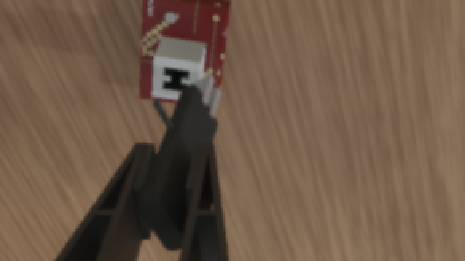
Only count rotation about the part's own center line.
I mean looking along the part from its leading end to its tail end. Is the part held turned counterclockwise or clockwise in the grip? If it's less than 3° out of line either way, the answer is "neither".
Clockwise
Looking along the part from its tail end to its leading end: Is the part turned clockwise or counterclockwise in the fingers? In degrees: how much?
Counterclockwise, 22.5°
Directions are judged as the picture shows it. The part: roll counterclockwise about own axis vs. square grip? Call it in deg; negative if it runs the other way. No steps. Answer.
22.5
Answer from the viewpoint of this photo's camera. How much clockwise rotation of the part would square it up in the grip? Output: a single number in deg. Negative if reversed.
22.5
